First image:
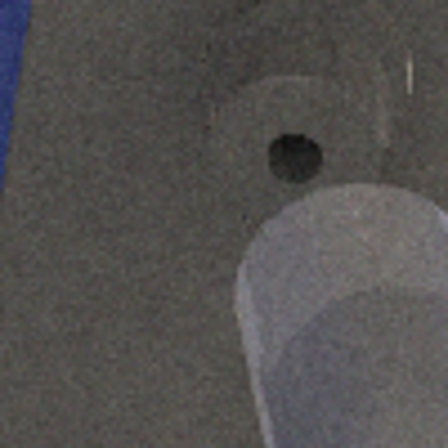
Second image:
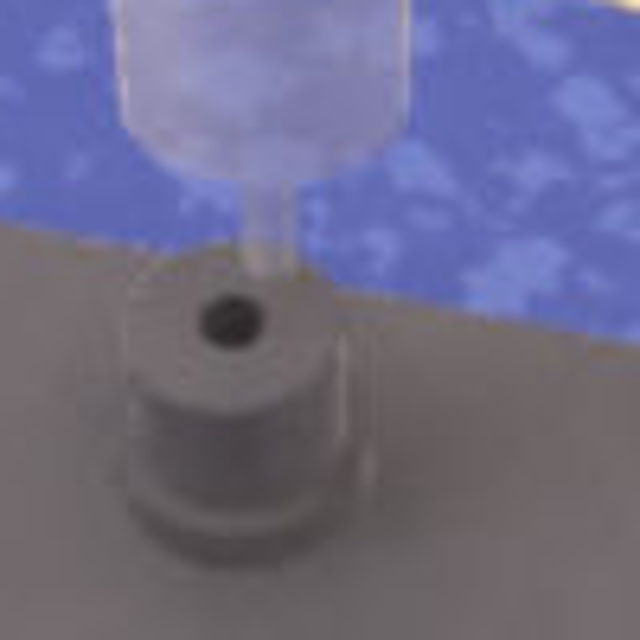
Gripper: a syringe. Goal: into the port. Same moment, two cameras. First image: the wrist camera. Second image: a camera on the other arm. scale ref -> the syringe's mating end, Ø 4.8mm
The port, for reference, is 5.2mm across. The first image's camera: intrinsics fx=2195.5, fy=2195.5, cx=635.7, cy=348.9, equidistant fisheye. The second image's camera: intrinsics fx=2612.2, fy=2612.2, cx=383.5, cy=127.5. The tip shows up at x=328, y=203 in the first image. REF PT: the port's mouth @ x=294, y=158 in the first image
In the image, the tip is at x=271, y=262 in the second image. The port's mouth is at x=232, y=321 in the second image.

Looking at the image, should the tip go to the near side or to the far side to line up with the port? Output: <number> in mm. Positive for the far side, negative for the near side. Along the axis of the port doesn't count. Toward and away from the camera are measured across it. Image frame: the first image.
-2.4
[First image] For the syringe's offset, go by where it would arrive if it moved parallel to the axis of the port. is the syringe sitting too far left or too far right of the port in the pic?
too far right
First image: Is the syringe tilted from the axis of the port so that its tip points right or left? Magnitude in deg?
12° left
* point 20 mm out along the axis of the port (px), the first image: x=278, y=272
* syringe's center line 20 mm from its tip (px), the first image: x=364, y=320
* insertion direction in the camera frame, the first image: [-0.06, -0.55, 0.83]
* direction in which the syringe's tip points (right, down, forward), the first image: [-0.27, -0.54, 0.80]
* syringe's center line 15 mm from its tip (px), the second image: x=265, y=98
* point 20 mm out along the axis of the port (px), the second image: x=217, y=141
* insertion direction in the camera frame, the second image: [0.01, 0.67, 0.74]
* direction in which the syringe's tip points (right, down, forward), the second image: [0.00, 0.81, 0.58]
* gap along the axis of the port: 3.1 mm
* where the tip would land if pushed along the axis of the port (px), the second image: x=273, y=288
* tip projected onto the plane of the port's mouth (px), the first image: x=329, y=186
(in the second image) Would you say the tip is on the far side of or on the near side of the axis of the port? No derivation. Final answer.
far side
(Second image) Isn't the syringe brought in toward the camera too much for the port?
No
